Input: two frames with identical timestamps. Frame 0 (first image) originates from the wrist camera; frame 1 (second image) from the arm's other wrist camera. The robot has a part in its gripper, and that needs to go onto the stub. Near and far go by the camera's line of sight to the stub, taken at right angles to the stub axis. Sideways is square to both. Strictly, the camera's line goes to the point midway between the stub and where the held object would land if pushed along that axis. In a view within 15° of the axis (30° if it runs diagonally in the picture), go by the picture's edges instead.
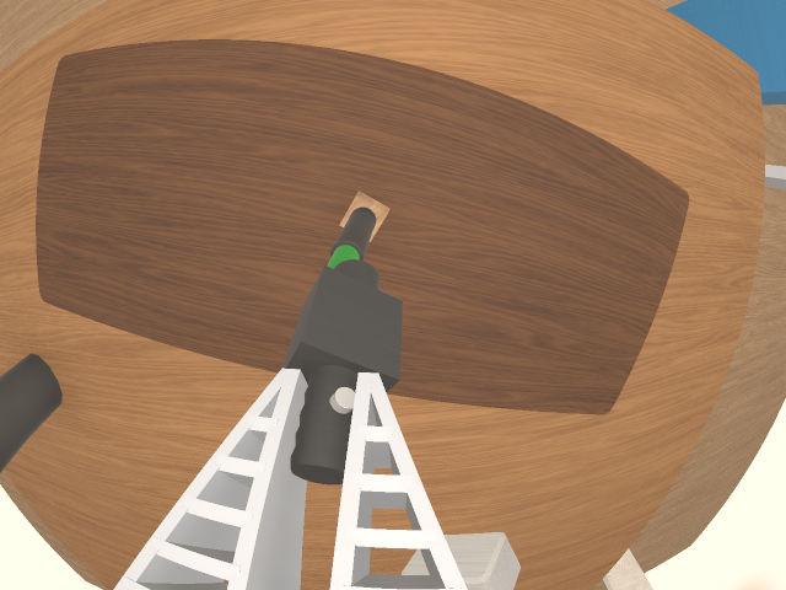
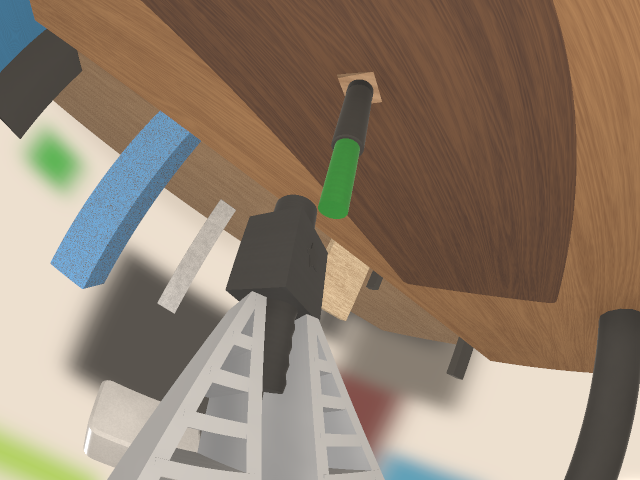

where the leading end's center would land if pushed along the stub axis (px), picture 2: [297, 205]

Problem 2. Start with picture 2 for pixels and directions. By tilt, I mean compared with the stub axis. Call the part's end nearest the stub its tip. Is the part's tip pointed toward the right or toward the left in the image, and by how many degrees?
Toward the left, 4.2°

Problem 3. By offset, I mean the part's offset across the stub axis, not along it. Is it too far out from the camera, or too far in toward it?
Too far out from the camera, 2.8 mm.

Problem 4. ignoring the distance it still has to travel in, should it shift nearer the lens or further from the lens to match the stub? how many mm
nearer the lens, 2.8 mm
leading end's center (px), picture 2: [296, 209]
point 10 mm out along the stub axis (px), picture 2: [327, 233]
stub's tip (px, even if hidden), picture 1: [328, 297]
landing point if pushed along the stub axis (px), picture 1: [356, 275]
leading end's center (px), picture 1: [355, 278]

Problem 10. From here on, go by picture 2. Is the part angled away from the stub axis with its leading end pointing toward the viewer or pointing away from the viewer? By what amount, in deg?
away, 9.9°

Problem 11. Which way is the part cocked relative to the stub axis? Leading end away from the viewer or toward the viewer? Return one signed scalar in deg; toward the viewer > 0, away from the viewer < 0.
-9.9
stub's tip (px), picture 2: [332, 210]
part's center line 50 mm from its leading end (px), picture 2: [267, 346]
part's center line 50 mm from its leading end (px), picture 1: [328, 424]
